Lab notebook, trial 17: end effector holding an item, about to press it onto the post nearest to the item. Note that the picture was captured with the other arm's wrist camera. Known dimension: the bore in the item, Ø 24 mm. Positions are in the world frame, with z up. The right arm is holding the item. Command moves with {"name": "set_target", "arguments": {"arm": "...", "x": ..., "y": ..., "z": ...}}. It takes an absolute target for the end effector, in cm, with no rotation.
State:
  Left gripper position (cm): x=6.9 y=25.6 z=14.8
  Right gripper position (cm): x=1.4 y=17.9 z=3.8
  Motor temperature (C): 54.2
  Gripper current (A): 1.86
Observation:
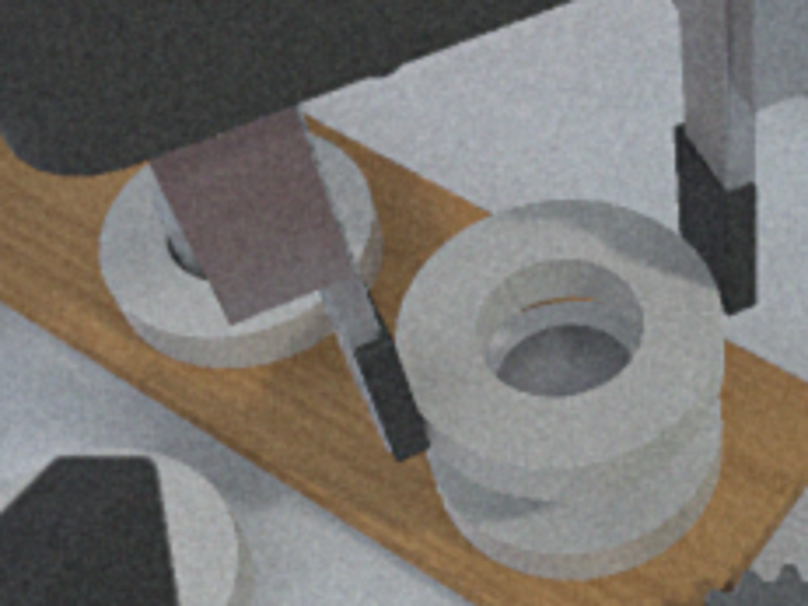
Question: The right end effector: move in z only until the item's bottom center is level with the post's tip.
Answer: {"name": "set_target", "arguments": {"arm": "right", "x": 1.4, "y": 17.9, "z": 3.2}}
